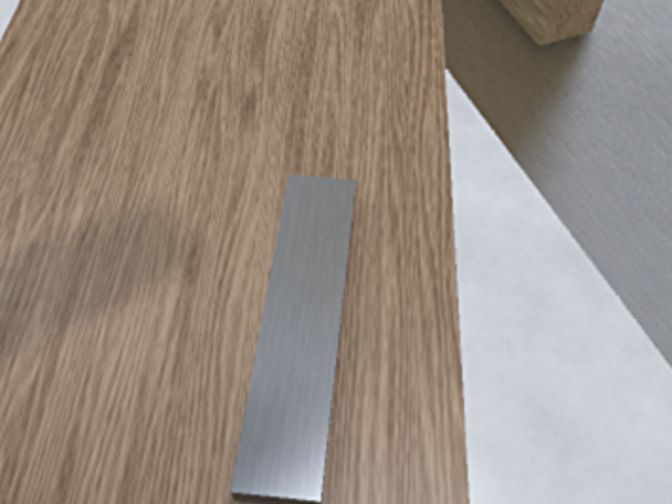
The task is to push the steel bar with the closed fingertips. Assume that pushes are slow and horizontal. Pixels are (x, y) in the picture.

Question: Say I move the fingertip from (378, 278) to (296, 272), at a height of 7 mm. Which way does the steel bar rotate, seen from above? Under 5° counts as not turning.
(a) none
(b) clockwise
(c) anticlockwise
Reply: c

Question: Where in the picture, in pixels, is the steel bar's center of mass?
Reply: (302, 321)

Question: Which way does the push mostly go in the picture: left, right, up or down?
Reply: left
